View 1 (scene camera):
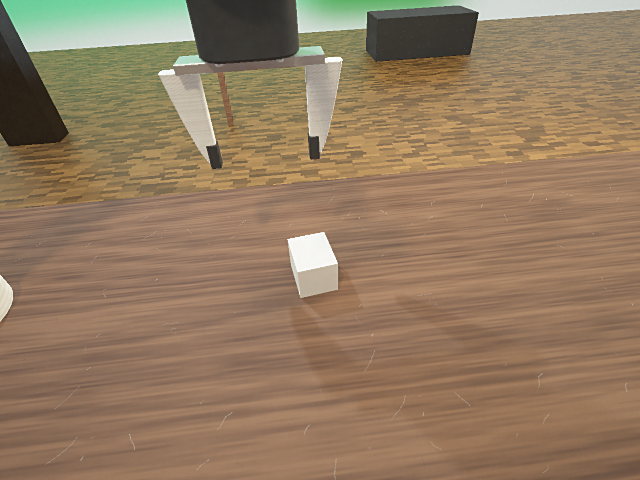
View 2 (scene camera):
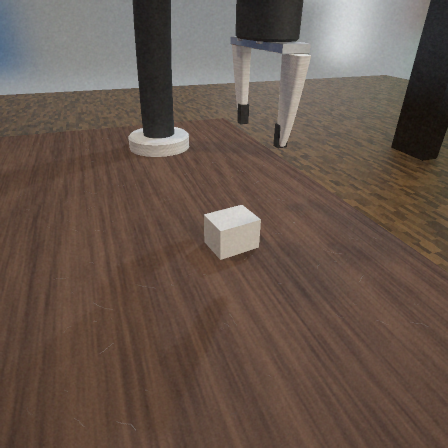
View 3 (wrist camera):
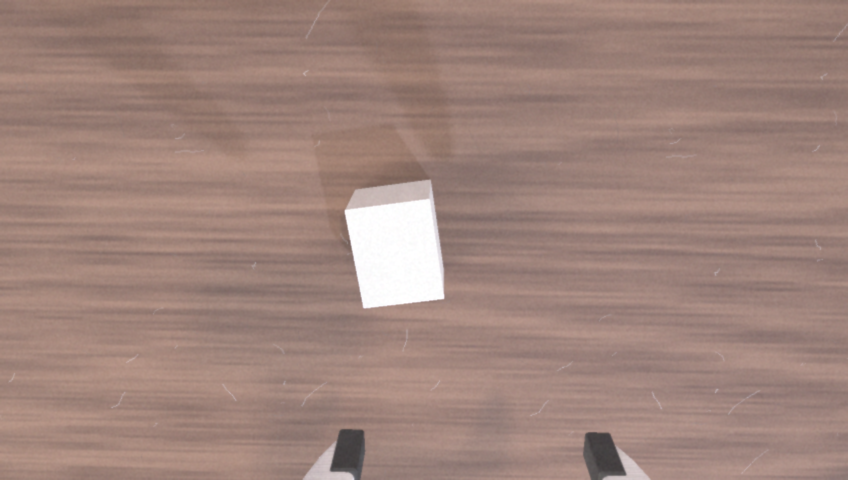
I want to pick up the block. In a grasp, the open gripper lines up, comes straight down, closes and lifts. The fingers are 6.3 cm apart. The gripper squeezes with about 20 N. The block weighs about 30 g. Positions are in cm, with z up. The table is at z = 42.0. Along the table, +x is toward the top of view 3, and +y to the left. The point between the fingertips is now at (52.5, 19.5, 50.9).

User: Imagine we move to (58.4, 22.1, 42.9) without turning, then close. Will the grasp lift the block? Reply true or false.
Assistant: false

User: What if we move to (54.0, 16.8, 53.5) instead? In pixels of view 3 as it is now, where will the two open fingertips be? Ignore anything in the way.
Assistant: (461, 461) and (724, 464)

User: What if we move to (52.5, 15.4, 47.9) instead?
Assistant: (495, 386) and (687, 388)

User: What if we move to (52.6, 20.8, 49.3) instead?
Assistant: (329, 408) and (530, 410)

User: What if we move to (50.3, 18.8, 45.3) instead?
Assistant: (400, 397) and (565, 399)

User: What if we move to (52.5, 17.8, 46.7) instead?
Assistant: (426, 366) and (606, 368)

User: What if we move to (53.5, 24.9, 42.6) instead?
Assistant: (255, 290) and (407, 291)
